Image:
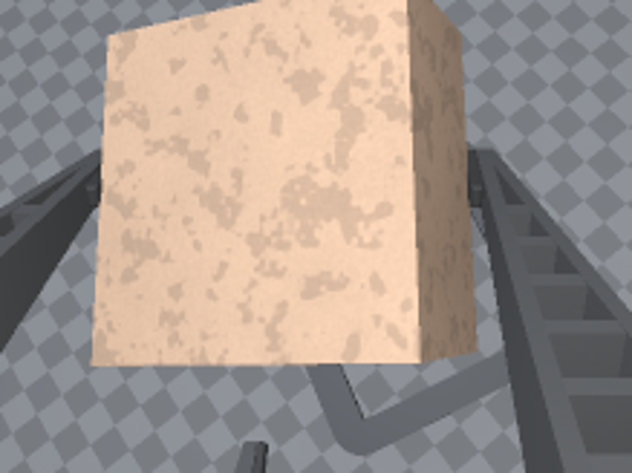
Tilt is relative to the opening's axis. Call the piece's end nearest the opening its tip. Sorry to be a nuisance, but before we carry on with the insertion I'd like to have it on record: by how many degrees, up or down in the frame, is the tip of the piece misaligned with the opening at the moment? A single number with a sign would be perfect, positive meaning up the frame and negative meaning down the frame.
+7°
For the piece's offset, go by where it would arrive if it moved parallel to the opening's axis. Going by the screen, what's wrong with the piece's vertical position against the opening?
It's high
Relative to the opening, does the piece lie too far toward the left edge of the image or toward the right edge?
It lies too far toward the left edge.
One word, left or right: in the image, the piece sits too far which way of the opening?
left
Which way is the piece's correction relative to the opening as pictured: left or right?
Right
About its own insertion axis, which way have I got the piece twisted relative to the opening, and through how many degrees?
Clockwise, through 25 degrees.
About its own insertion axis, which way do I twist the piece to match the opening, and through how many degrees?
Counterclockwise, through 25 degrees.
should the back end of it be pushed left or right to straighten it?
right
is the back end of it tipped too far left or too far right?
left
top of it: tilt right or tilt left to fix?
right
